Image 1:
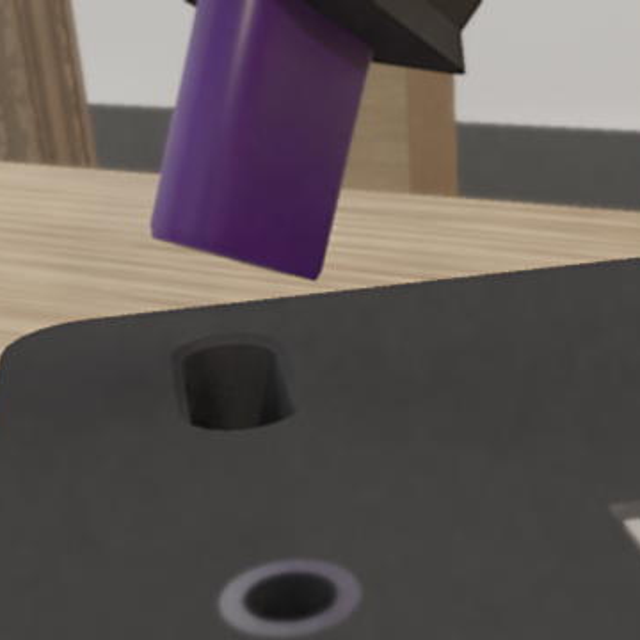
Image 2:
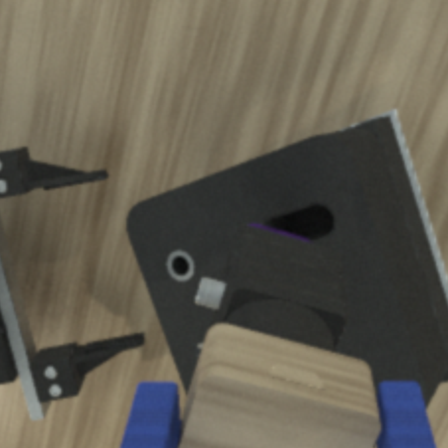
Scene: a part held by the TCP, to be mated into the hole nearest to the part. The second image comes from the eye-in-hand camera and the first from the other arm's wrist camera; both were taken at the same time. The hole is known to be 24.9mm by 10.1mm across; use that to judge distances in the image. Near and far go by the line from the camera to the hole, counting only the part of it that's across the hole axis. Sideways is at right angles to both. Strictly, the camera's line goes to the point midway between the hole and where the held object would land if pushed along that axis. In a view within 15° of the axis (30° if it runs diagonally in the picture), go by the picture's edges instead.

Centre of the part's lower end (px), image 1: [238, 261]
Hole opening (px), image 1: [234, 377]
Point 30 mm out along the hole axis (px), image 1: [198, 72]
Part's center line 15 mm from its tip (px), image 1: [273, 106]
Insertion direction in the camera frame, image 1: [0.04, 0.89, 0.45]
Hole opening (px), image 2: [295, 228]
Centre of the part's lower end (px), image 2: [276, 243]
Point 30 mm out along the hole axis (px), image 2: [256, 247]
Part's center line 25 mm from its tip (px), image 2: [276, 282]
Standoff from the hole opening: 12.6 mm
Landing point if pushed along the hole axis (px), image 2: [292, 235]
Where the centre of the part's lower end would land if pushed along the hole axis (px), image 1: [252, 381]
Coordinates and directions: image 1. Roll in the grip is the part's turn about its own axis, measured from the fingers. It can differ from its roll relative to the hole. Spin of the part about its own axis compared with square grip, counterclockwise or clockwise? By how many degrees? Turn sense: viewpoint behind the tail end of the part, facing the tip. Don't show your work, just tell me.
18° clockwise
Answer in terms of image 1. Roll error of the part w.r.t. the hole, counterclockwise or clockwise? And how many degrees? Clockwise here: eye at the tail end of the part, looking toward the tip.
41° clockwise
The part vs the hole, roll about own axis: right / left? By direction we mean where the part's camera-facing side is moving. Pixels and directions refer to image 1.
Left
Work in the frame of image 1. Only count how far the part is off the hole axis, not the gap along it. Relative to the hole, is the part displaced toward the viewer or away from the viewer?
Toward the viewer
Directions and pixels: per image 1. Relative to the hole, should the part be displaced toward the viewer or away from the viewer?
Away from the viewer
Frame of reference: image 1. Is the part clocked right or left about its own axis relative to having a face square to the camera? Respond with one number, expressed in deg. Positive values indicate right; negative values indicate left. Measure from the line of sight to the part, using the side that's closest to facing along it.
-34
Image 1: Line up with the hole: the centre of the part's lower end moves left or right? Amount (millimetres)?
1.8 mm left
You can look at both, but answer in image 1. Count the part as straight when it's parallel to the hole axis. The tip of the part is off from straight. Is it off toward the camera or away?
toward
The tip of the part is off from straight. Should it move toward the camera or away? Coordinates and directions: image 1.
away
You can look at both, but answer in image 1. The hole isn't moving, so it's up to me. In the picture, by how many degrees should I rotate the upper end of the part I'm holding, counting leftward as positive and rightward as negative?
19°
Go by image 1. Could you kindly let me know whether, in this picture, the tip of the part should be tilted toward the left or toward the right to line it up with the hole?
The tip should be tilted toward the right.
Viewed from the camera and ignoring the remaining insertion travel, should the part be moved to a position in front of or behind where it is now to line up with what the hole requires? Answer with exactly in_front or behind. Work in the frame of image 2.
in_front
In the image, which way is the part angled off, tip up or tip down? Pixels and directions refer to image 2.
Tip up
